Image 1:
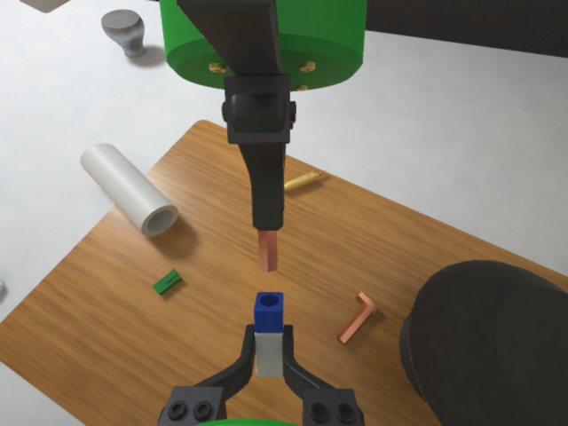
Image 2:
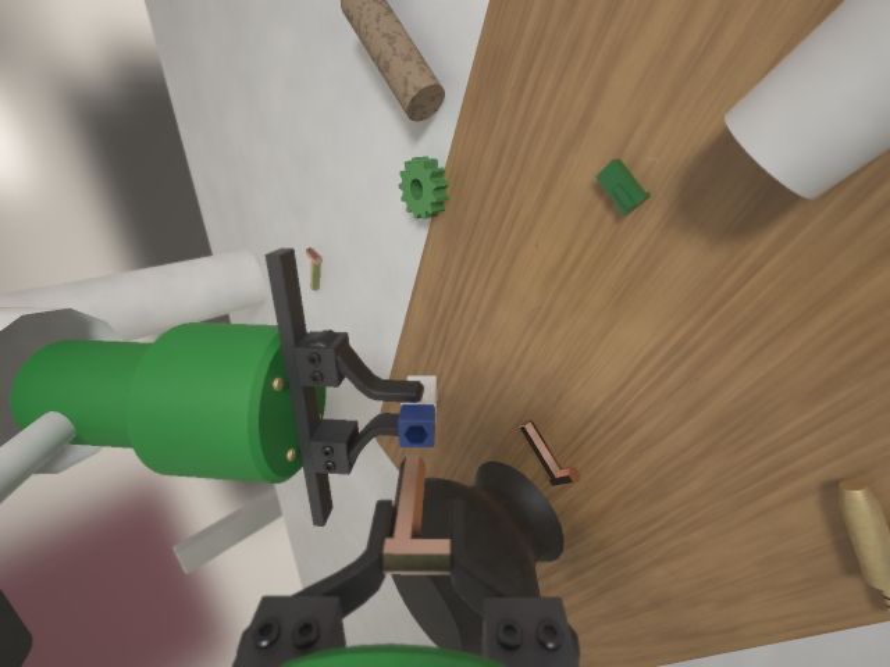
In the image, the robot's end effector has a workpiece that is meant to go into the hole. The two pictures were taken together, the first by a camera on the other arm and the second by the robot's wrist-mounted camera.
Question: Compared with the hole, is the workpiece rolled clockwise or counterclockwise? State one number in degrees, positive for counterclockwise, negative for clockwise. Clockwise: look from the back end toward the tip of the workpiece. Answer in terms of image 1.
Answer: 0
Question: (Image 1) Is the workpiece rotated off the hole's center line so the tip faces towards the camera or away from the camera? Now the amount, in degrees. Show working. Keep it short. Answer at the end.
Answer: Tip at (268, 268)
10 mm back along its center line: (268, 246)
If it were straight, that would be at (268, 246)
The difference has a component of 0.0 px away from the camera
At about 0.95 px/mm, that's 0.0 / 0.95 = 0.0 mm
Its back end leans asin(0.0 / 10) = 0° that way
Final answer: 0 degrees
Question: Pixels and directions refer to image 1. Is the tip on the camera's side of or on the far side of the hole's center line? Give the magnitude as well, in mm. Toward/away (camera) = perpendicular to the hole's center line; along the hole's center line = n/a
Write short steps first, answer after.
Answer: Image 1: tip at (268, 268), hole at (269, 300)
Image 2: tip at (413, 463), hole at (416, 434)
Let g be the gap along the axis, d the offset away from image 1's camera, and s the offset to the right in image 1
s ≈ 0.1 mm
In image 1 it looks 13.2 mm out along the axis: 0.82 g + 0.57 d = 13.2
In image 2 it looks 0.3 mm across the axis (right is positive): 0.97 d + 0.22 s = 0.3
Solving: g = 15.9 mm, d = 0.3 mm
Final answer: far side, 0.3 mm
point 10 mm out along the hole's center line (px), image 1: (268, 280)
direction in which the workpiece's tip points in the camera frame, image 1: [0.01, 0.96, 0.27]
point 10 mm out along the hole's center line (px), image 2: (414, 451)
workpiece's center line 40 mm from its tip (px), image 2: (400, 569)
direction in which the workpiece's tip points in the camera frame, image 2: [0.01, -0.38, 0.92]
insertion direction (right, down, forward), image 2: [0.01, -0.38, 0.92]
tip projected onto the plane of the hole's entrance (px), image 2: (416, 435)
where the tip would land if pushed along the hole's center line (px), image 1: (269, 300)
